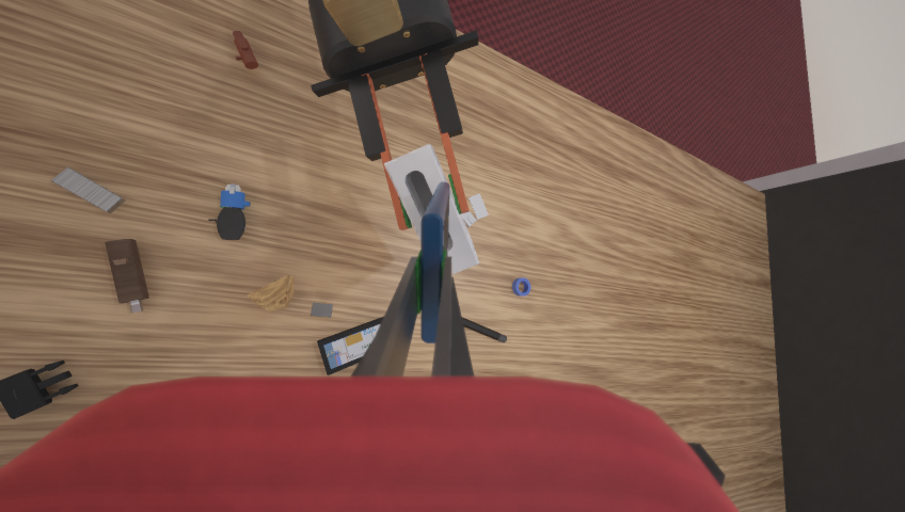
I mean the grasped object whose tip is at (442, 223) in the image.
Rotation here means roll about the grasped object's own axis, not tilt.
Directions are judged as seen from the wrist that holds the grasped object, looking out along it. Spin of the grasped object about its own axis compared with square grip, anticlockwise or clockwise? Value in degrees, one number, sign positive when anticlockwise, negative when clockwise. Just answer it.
-2.4
